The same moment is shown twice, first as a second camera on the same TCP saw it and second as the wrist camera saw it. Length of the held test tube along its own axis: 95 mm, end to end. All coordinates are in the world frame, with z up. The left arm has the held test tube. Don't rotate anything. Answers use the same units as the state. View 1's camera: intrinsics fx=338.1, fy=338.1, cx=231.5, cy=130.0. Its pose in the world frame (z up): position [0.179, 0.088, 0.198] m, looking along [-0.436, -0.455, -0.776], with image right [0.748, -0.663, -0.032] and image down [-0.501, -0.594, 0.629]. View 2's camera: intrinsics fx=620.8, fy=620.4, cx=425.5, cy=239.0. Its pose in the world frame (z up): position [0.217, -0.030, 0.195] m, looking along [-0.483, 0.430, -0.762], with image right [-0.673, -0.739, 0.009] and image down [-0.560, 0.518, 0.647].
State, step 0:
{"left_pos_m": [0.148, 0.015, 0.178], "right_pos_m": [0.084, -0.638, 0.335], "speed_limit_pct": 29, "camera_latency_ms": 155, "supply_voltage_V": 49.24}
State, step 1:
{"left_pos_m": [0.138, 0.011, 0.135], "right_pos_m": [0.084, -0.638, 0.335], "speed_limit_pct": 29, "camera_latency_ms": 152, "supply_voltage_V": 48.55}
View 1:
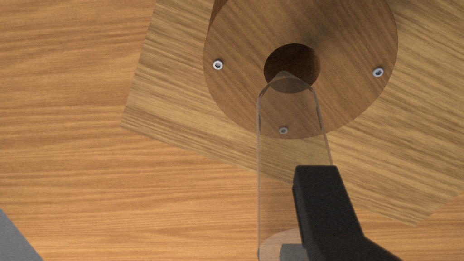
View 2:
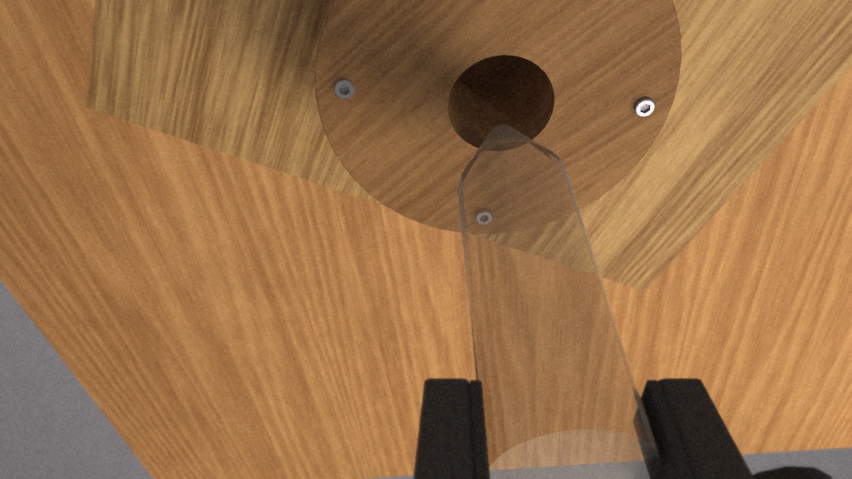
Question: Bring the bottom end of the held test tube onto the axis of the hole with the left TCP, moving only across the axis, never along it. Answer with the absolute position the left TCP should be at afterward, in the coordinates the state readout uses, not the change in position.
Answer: [0.142, 0.008, 0.135]
